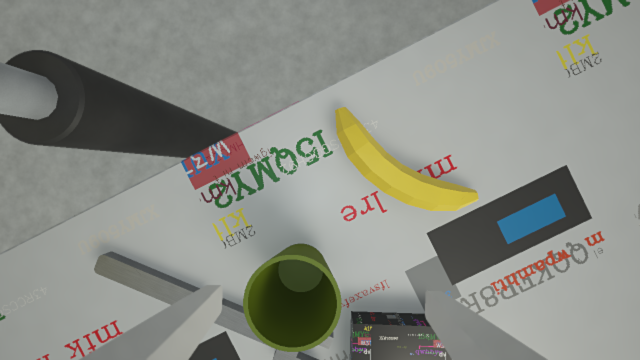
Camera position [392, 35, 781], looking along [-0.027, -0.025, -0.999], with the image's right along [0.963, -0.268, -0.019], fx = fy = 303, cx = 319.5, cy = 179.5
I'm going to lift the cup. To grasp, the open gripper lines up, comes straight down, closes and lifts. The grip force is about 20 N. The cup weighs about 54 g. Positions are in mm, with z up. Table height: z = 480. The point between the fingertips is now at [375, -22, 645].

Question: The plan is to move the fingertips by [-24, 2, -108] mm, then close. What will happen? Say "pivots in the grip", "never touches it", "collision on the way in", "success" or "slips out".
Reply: slips out

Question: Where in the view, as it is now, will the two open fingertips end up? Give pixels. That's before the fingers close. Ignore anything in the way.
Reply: [238, 246] and [352, 249]
